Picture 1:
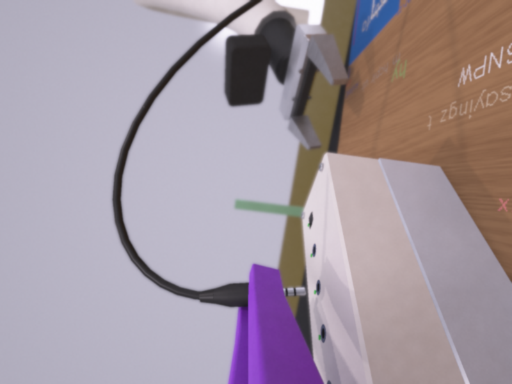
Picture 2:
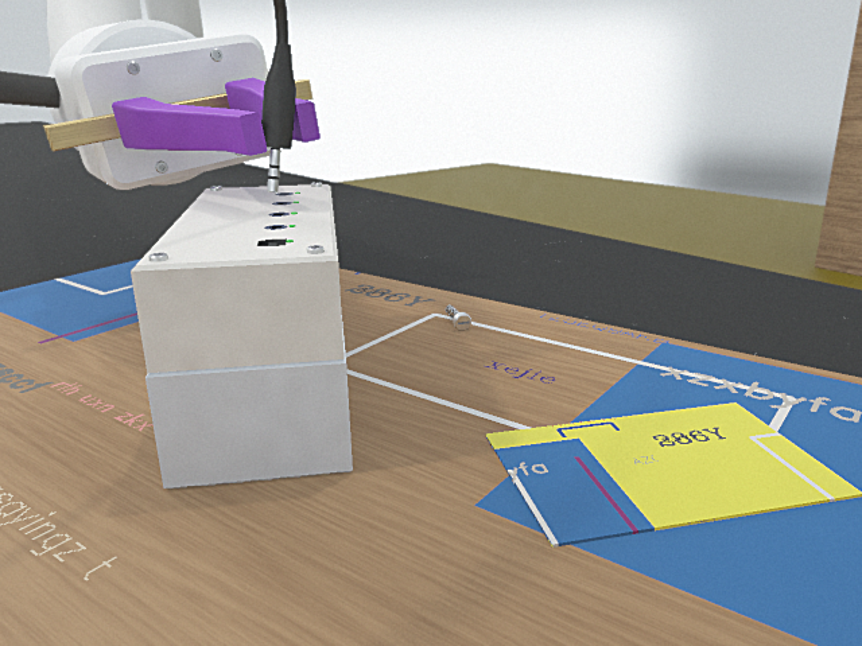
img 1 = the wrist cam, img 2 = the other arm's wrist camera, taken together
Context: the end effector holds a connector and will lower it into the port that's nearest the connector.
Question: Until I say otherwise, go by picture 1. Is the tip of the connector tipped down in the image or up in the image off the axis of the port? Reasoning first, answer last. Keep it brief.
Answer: Tip at (305,291)
30 mm back along its center line: (235,294)
If it were straight, that would be at (236,283)
The difference has a component of 11.3 px down in the image
At about 2.47 px/mm, that's 11.3 / 2.47 = 4.6 mm
Its rear end leans asin(4.6 / 30) = 9° that way, so its tip points up in the image
=> Up
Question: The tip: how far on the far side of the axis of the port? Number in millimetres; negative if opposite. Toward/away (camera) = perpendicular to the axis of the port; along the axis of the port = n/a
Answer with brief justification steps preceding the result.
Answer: Picture 1: tip at (305,291), port at (318,287)
Picture 2: tip at (272,192), port at (279,214)
Let g be the gap along the axis, d the offset away from picture 1's camera, and s the offset downward in picture 1
s ≈ 2.2 mm
In picture 1 it looks 5.4 mm out along the axis: 0.96 g + 0.29 d = 5.4
In picture 2 it looks -1.5 mm across the axis (right is positive): 0.85 d + 0.52 s = -1.5
Solving: g = 6.6 mm, d = -3.1 mm
=> -3.1
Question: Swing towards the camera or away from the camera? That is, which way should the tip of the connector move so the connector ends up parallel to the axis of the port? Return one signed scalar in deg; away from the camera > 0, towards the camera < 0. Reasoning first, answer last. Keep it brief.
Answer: If it were straight, the connector would be seen about 76° from end-on
It's seen about 81° from end-on
Its rear end leans 81 - 76 = 5° away from the camera, so its tip points towards the camera
=> 5
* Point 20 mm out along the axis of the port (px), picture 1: (273,282)
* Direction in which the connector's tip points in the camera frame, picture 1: [1.00, -0.05, 0.01]
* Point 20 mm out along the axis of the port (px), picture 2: (273,150)
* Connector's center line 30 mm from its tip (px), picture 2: (279,95)
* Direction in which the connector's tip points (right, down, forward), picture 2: [-0.13, 0.97, 0.23]
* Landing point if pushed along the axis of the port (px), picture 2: (274,212)
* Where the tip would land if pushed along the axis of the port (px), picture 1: (320,292)
